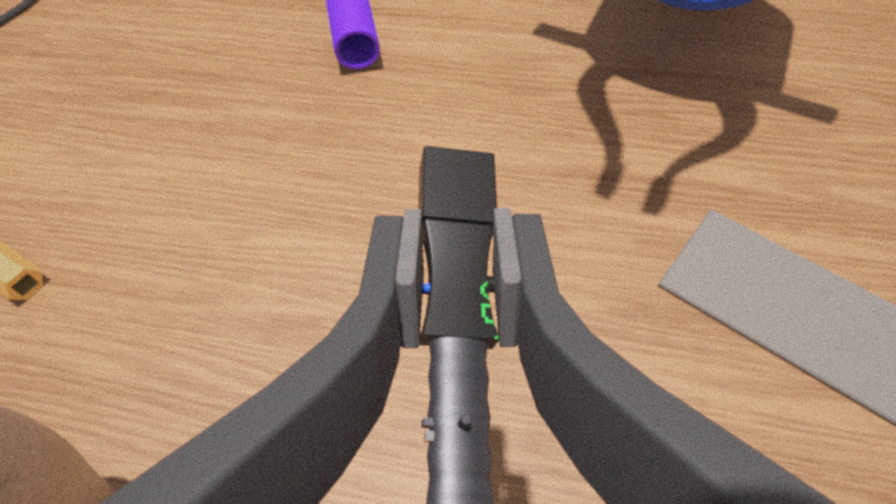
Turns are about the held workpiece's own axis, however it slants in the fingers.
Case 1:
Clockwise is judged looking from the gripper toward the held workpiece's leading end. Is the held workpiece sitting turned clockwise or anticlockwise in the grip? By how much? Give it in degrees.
11° clockwise
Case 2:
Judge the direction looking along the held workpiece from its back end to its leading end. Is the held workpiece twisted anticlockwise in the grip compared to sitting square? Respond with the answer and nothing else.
no
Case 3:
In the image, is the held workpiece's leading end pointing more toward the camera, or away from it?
away
